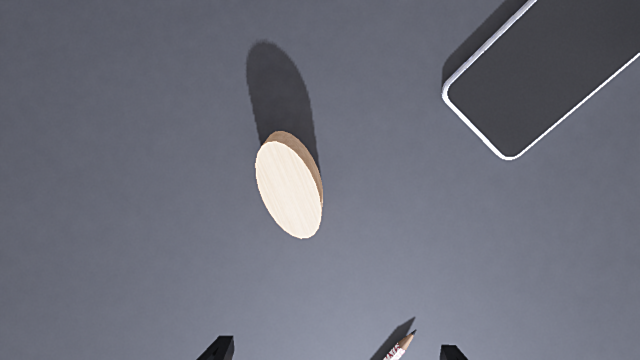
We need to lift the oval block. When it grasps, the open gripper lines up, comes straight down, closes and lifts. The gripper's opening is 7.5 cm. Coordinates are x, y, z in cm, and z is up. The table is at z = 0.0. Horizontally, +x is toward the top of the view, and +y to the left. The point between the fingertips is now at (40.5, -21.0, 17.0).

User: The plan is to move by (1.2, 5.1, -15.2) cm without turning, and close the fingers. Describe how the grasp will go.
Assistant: It's held firmly, and lifts cleanly.

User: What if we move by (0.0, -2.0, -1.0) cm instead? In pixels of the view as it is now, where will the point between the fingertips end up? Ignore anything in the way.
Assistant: (388, 330)

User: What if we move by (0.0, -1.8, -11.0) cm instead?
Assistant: (367, 215)

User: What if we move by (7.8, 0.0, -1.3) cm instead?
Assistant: (339, 129)

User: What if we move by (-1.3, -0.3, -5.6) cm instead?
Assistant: (343, 284)

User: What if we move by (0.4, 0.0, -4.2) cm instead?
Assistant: (337, 272)
